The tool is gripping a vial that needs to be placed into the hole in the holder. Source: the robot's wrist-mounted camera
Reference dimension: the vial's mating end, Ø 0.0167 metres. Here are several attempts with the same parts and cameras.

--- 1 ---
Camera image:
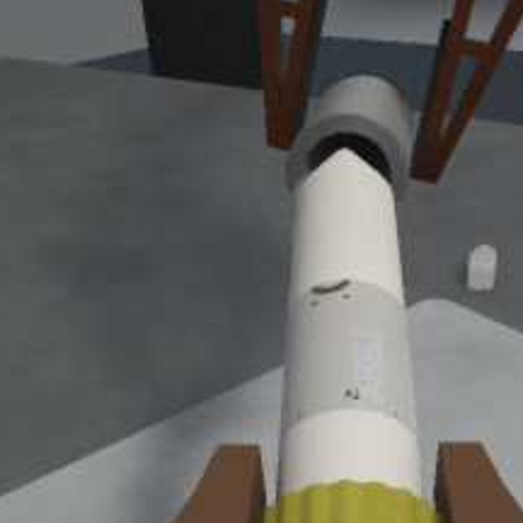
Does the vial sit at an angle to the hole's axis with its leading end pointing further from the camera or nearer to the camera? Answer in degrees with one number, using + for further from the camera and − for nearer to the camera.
-13
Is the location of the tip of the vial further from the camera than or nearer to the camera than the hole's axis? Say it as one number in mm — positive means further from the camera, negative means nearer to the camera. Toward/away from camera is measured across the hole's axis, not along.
-5

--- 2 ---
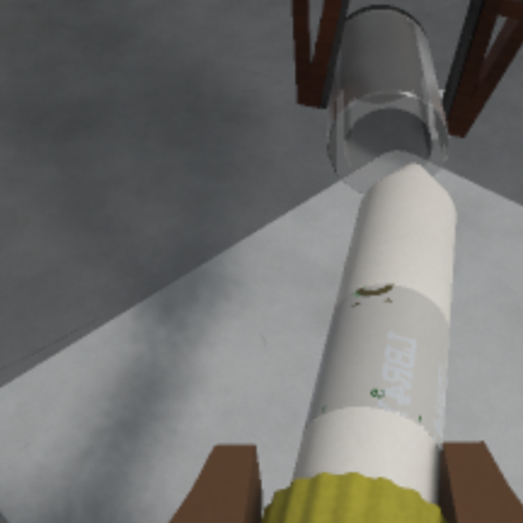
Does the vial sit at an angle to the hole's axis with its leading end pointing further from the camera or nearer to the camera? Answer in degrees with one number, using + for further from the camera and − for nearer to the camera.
4

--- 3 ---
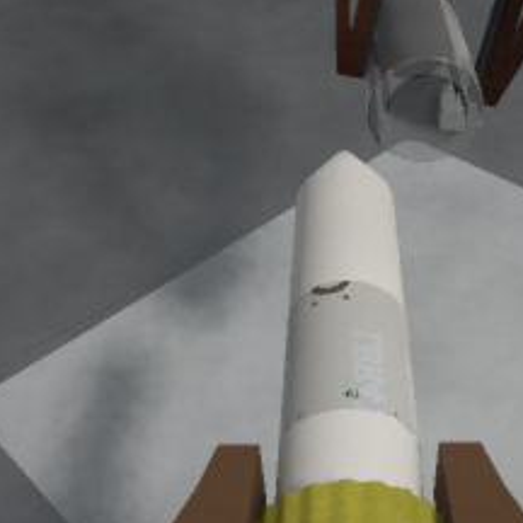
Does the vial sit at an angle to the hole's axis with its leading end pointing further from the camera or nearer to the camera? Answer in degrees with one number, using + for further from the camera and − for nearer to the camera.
0
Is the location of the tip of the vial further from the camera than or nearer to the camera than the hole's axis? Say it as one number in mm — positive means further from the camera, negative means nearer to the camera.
-4

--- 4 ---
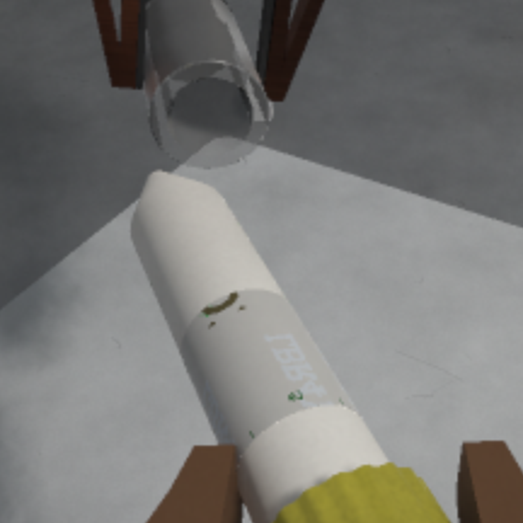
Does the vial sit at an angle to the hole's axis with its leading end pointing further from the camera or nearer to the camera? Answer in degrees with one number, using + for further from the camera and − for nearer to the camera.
0
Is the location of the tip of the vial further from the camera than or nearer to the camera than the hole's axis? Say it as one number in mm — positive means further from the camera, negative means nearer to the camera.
0

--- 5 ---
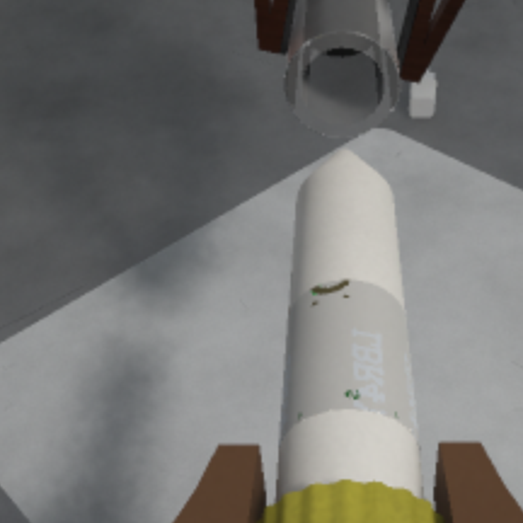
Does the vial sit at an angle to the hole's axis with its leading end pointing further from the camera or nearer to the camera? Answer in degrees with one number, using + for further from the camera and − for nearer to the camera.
0
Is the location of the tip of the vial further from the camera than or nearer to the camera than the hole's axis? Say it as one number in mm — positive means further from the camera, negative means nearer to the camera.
3

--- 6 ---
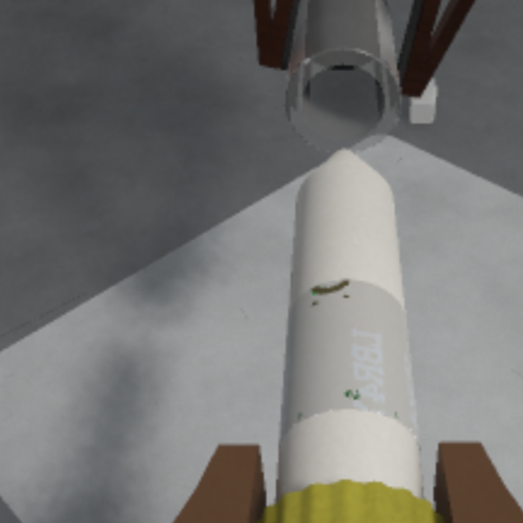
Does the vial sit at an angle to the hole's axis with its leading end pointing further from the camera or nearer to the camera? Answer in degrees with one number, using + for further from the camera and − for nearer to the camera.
0
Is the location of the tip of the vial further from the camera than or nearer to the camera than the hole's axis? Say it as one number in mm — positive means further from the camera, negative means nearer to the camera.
0

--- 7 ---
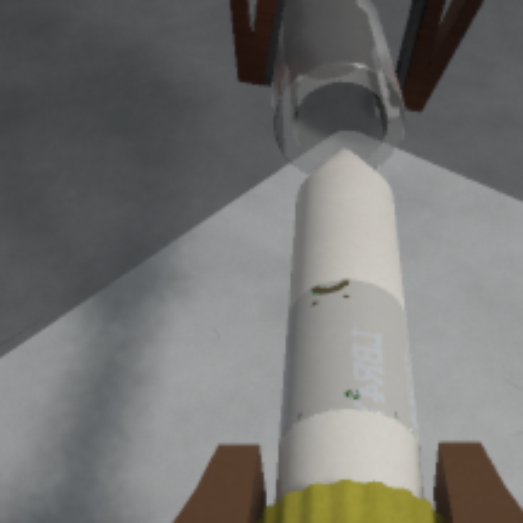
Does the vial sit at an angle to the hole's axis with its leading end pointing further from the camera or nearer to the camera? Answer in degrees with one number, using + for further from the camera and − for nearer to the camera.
2
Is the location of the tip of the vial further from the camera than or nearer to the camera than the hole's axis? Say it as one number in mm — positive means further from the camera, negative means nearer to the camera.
6

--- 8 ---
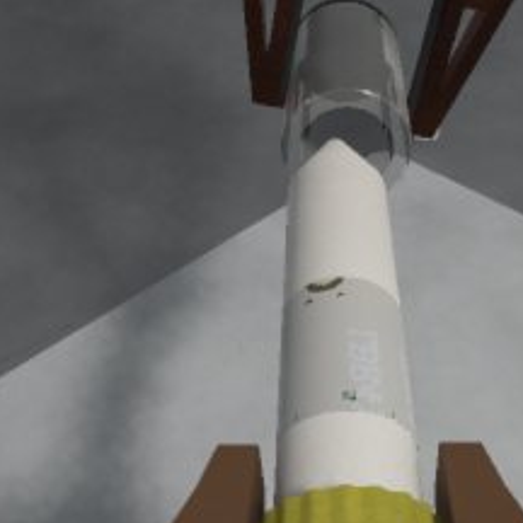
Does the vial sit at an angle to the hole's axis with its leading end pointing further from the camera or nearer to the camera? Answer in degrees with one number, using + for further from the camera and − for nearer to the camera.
-2
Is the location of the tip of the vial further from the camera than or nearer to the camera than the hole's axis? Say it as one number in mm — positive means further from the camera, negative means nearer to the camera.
0
